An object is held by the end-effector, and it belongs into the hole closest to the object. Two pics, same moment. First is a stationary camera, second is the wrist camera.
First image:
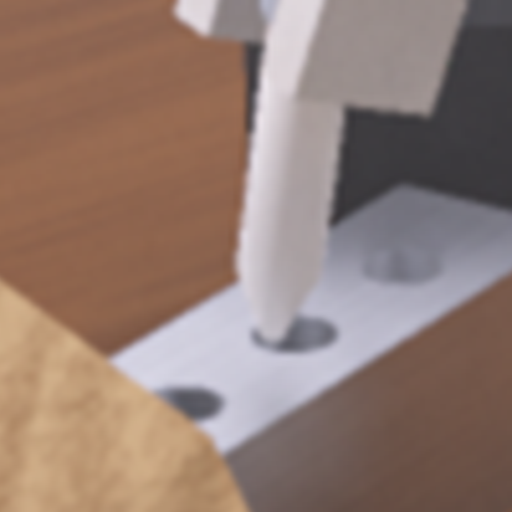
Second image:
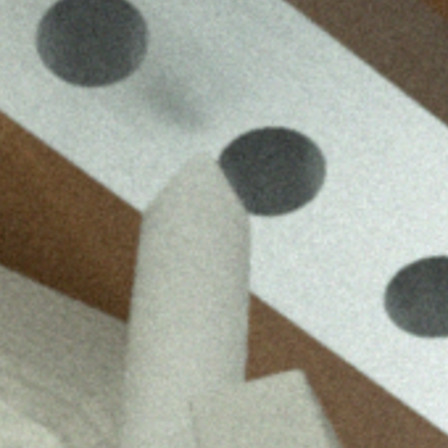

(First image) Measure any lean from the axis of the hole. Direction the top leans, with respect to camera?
Toward the camera.

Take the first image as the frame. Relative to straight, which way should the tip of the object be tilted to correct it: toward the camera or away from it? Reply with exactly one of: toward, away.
toward

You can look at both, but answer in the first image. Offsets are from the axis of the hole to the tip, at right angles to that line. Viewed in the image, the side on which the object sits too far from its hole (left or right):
Left

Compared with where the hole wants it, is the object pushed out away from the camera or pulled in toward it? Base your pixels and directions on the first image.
Pulled in

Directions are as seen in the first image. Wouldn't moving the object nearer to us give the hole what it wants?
No

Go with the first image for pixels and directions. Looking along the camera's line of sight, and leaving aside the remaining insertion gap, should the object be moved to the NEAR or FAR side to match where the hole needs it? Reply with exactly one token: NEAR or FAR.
FAR

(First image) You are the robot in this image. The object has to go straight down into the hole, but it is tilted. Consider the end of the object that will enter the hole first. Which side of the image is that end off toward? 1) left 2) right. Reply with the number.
1
